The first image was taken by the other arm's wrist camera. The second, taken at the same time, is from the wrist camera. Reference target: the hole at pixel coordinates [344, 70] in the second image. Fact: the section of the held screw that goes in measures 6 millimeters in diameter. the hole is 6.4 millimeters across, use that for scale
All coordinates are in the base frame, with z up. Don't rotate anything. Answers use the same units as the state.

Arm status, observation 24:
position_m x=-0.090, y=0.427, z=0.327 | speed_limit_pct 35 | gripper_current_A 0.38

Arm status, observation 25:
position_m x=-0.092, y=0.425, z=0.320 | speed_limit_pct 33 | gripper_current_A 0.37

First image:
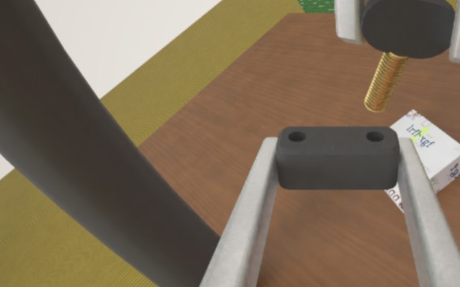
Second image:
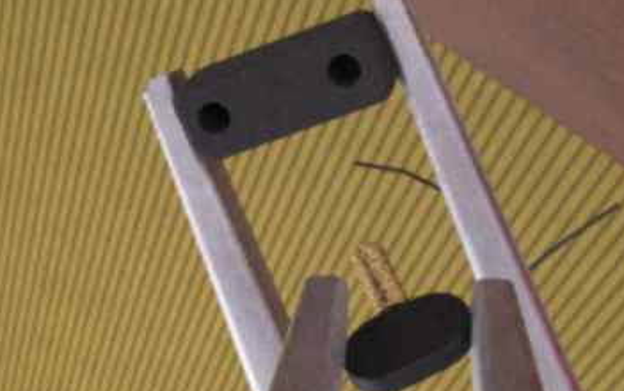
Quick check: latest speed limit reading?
33%
